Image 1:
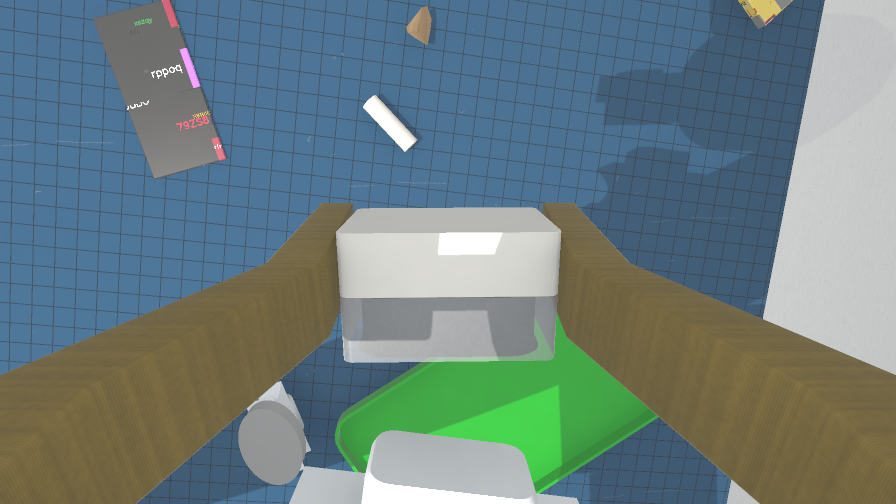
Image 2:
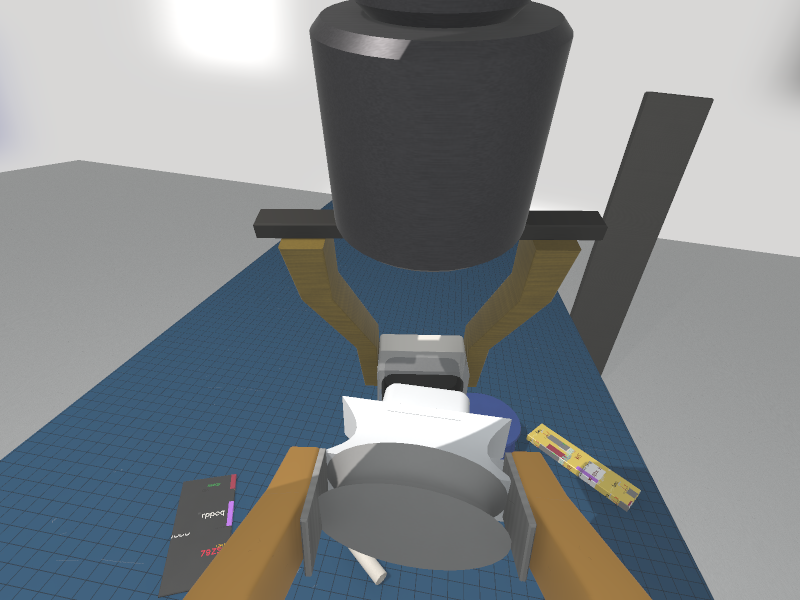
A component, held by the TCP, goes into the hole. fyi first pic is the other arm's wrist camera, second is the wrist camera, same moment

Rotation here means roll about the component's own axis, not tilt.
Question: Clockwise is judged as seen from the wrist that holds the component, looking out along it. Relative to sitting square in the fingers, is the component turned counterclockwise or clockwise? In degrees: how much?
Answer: 0 deg
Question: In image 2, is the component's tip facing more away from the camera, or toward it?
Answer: Away
